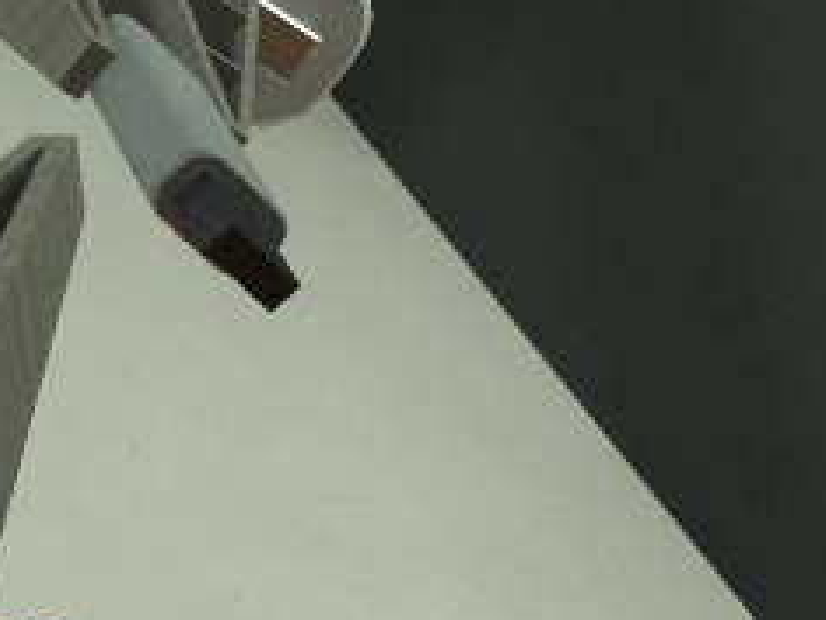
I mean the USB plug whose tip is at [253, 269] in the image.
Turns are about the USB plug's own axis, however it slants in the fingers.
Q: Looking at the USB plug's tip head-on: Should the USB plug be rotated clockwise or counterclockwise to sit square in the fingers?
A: counterclockwise
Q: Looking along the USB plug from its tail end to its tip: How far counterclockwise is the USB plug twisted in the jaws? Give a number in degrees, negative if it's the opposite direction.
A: 10.9
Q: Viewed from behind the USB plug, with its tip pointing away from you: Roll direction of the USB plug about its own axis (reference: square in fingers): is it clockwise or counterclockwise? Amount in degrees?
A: counterclockwise, 10.9 degrees
